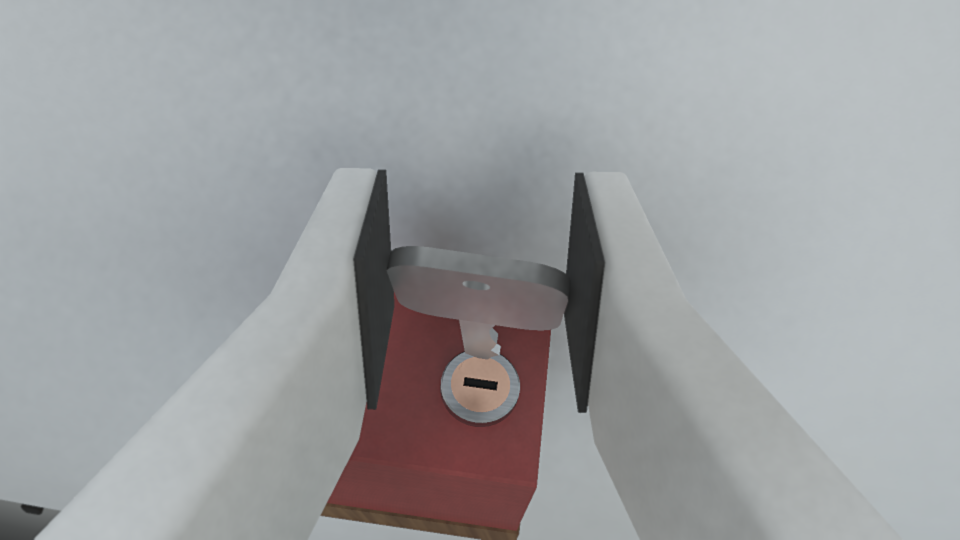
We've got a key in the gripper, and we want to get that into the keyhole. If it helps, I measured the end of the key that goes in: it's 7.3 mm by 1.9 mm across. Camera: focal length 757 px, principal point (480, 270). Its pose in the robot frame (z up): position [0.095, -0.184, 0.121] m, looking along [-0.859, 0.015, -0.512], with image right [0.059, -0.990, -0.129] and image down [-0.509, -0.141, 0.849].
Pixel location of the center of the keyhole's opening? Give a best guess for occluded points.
(480, 383)
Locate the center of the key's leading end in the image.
(483, 354)
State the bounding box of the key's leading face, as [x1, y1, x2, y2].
[477, 349, 489, 359]
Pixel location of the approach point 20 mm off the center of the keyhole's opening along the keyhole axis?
(486, 346)
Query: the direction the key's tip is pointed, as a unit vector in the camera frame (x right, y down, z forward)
[0.02, 0.32, 0.95]
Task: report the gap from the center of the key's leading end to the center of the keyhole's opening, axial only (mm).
12.9 mm
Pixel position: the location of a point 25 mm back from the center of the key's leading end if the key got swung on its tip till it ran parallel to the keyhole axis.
(492, 297)
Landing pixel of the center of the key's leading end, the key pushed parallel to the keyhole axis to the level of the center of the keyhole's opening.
(480, 378)
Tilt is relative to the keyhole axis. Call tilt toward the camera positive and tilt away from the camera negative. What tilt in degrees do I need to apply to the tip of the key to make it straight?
+13°
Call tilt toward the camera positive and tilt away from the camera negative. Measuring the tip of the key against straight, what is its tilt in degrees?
-13°
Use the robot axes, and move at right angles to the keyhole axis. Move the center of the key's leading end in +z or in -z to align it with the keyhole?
+z
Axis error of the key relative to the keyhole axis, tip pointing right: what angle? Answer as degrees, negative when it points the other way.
3
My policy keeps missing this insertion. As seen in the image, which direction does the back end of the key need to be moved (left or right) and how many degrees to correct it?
Right, 3 degrees
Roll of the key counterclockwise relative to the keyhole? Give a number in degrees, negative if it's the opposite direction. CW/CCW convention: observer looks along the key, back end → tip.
-1
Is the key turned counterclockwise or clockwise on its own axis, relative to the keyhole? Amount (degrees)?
clockwise, 1 degree
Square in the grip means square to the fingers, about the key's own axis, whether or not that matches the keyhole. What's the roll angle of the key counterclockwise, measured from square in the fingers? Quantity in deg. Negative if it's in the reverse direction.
-8
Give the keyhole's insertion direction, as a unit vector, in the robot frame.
[-1.00, 0.00, 0.00]
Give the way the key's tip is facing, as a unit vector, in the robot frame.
[-0.97, -0.05, -0.22]
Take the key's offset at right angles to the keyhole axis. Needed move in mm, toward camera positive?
1.3 mm
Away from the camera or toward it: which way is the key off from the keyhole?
away
